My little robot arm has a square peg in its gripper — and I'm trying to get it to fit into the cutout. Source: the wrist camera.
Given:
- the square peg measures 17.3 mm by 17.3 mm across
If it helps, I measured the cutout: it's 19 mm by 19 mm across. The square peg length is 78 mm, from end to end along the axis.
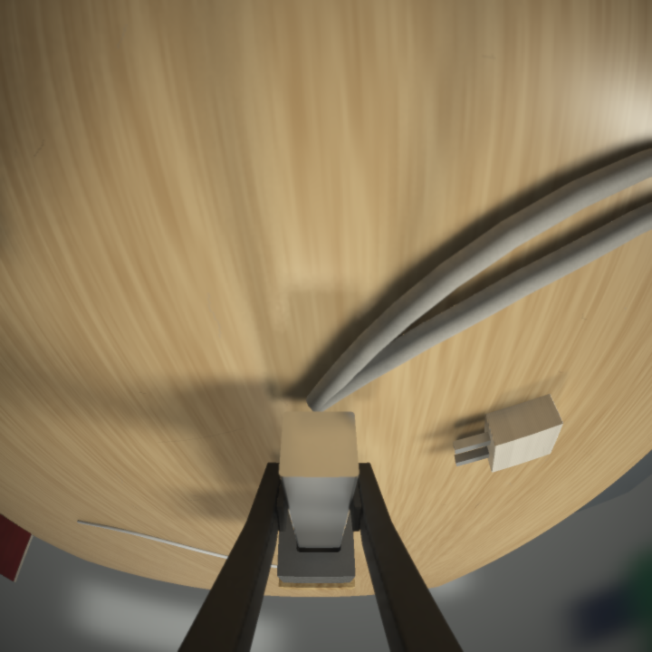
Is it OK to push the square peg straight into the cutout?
Yes. It's lined up and straight, so guide it straight in.
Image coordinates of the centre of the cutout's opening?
[318, 532]
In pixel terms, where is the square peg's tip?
[319, 528]
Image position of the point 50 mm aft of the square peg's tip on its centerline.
[318, 486]
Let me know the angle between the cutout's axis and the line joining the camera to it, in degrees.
14 degrees
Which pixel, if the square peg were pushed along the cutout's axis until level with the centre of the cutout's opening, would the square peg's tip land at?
[319, 532]
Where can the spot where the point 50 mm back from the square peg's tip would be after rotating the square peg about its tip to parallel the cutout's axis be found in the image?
[318, 487]
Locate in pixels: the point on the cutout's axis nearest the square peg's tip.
[318, 528]
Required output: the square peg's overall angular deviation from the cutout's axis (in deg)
0 degrees
